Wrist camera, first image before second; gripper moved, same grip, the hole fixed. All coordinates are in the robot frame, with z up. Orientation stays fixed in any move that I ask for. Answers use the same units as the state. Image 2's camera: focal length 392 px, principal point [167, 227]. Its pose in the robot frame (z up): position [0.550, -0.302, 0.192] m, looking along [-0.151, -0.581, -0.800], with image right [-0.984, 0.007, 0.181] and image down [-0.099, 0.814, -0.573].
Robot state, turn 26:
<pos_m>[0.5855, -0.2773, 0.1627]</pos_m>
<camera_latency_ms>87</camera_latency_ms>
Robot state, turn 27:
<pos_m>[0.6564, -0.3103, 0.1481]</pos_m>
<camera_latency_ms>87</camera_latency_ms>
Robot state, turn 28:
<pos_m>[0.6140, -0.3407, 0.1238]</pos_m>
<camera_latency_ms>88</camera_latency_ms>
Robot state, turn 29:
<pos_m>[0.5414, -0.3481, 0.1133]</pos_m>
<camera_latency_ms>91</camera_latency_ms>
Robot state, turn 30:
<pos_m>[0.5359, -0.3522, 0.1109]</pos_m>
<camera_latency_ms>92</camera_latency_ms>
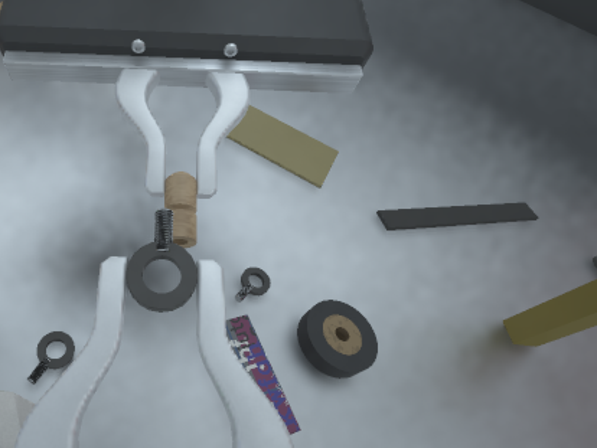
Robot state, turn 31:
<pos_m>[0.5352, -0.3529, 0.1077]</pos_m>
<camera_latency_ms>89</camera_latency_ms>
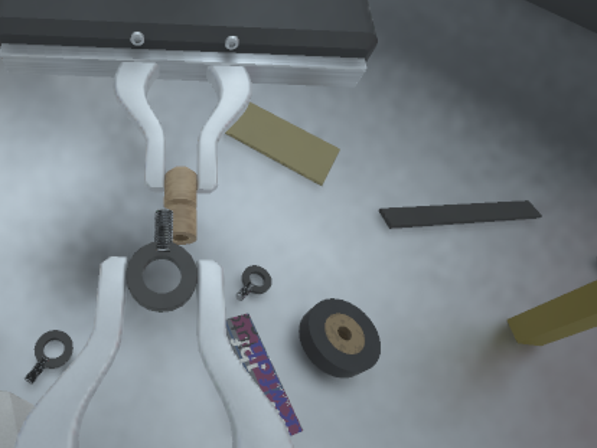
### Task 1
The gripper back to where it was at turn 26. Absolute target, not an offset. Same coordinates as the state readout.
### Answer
[0.5855, -0.2773, 0.1627]
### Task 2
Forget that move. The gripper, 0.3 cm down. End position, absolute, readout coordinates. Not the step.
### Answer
[0.5352, -0.3529, 0.1047]
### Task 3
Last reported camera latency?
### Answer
89 ms
